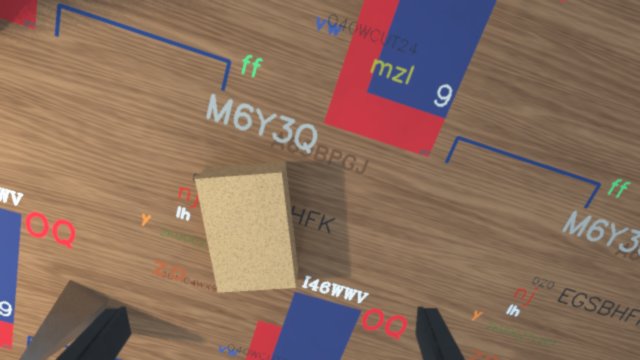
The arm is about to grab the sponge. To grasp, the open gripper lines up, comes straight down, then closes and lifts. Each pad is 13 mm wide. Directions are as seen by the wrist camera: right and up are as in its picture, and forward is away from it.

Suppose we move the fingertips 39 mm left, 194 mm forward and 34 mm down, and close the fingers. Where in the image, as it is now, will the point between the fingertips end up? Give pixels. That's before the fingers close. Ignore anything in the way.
(254, 279)

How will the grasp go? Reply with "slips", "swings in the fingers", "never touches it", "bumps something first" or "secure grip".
secure grip

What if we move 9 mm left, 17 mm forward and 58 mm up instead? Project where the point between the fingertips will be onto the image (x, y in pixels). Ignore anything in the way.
(253, 166)

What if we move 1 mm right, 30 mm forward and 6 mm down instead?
(281, 308)
